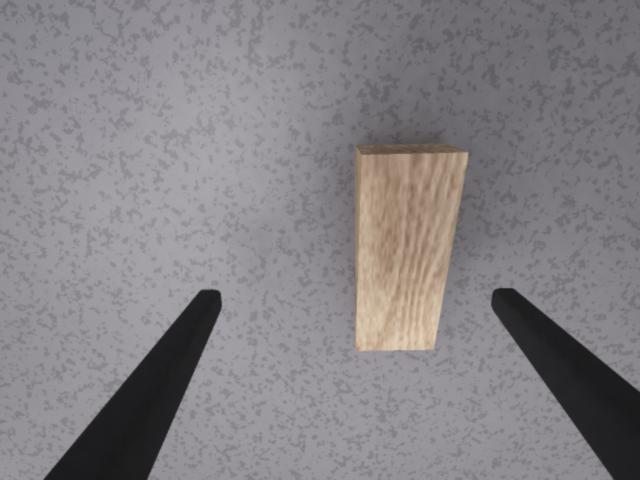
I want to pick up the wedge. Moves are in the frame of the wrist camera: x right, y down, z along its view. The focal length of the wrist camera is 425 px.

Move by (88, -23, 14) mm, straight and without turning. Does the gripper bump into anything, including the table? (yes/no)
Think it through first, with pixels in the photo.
Path of the gripper's tip: (356, 299) to (598, 227)
Height above the table: 33 mm to 11 mm
After 65 mm, a finger hits the wedge at (396, 238).
Answer: yes
